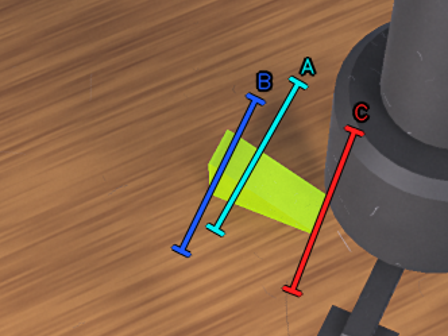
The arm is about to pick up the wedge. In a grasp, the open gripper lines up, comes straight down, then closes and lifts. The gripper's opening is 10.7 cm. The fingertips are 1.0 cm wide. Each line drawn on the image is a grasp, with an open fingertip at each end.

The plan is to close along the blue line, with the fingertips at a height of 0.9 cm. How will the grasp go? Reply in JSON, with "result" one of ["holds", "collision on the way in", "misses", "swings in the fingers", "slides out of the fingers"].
{"result": "holds"}
